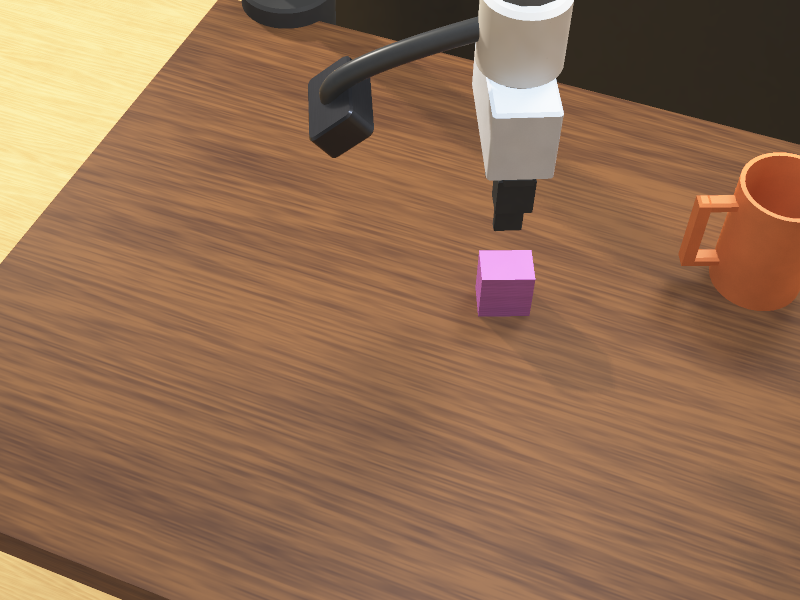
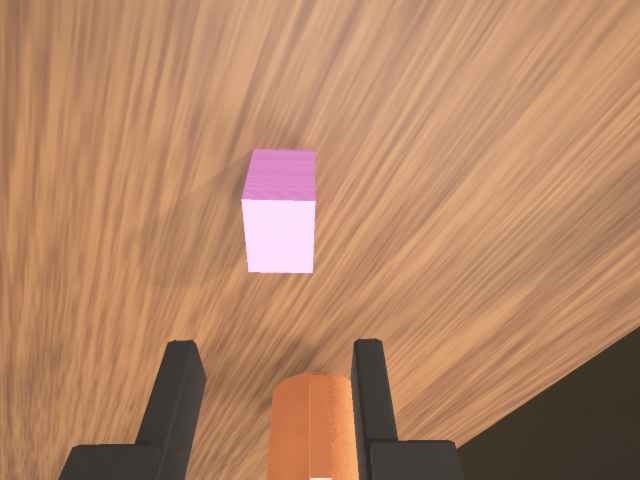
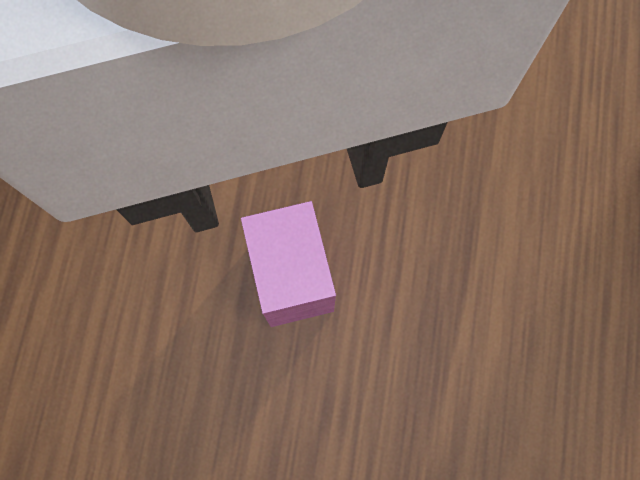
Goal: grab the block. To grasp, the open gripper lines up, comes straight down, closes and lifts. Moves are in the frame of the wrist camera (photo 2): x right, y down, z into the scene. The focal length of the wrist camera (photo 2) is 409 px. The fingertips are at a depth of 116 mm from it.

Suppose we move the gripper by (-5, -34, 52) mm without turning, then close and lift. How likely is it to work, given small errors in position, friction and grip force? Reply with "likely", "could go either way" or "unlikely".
could go either way
